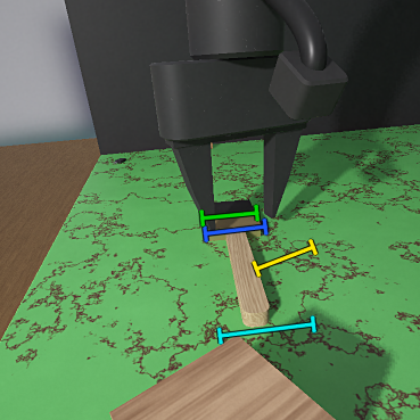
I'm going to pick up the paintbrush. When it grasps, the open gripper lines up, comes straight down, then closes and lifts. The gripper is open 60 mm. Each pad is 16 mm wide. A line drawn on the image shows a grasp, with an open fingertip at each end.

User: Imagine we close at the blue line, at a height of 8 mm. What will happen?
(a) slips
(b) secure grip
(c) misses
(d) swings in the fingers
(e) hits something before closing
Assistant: b
